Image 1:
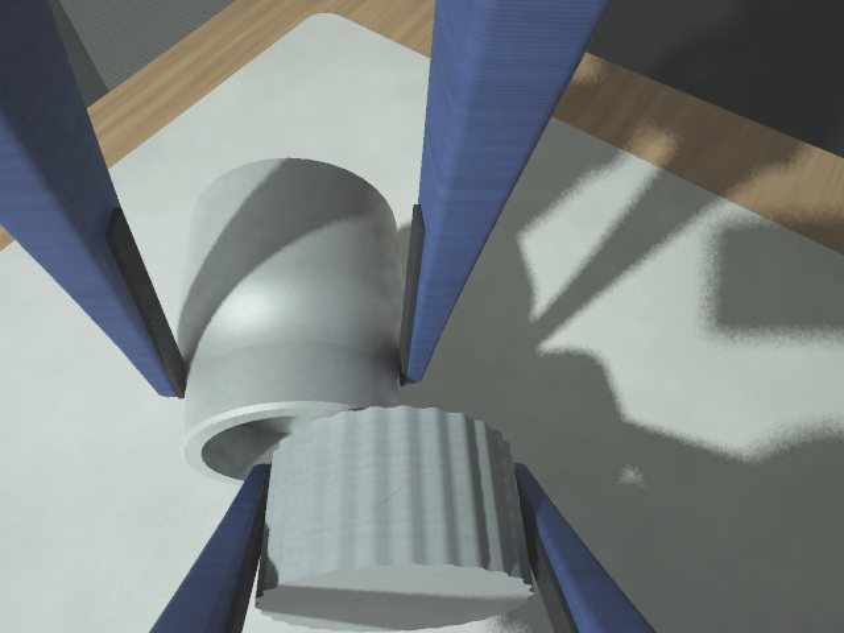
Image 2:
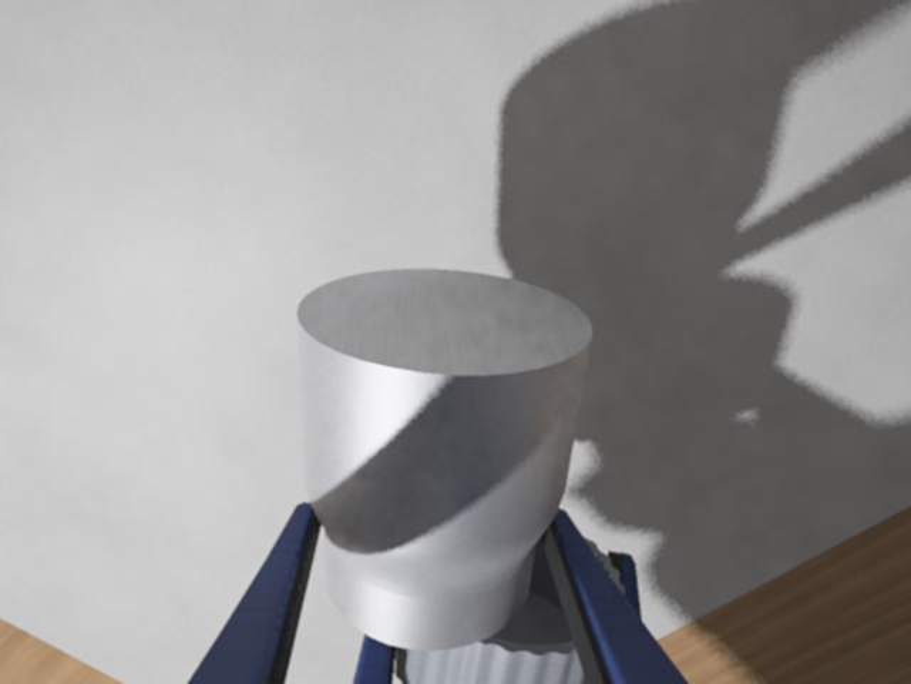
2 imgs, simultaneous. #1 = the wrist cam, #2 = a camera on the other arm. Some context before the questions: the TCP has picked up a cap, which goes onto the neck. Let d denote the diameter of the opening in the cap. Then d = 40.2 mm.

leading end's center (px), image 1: (393,465)
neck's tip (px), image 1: (295,454)
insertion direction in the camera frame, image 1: [-0.11, -0.82, 0.56]
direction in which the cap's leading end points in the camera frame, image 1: [-0.05, -0.78, 0.63]
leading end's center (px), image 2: (514,566)
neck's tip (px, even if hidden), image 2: (428,566)
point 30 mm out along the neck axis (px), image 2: (420,675)
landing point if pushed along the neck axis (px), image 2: (516,557)
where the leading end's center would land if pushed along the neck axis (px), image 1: (392,453)
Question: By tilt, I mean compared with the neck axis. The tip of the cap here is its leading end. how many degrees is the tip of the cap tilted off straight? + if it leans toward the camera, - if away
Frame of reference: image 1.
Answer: -4°
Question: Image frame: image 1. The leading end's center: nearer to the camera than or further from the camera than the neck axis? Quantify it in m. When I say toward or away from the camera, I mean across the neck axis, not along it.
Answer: further, 0.0030 m
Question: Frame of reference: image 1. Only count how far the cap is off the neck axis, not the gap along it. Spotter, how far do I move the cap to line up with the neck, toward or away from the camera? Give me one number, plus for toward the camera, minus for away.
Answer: +3.0 mm
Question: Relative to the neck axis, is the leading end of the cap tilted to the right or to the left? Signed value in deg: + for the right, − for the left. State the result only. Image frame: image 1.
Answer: 4
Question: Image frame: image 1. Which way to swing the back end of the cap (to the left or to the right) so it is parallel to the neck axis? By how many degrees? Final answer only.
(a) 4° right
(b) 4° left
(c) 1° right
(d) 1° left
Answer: a
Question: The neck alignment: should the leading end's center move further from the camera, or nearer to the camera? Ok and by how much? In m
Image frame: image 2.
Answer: nearer, 0.0057 m
